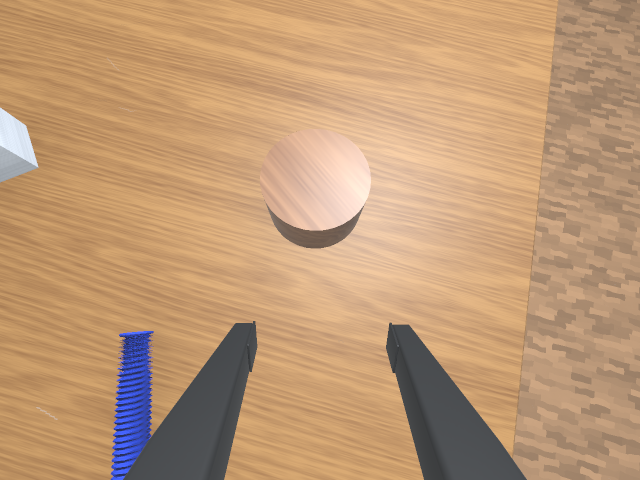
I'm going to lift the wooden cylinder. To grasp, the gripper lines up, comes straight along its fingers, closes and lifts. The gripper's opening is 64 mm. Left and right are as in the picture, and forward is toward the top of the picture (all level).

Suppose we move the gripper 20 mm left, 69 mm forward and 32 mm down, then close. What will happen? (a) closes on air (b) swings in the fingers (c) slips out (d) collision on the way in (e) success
d
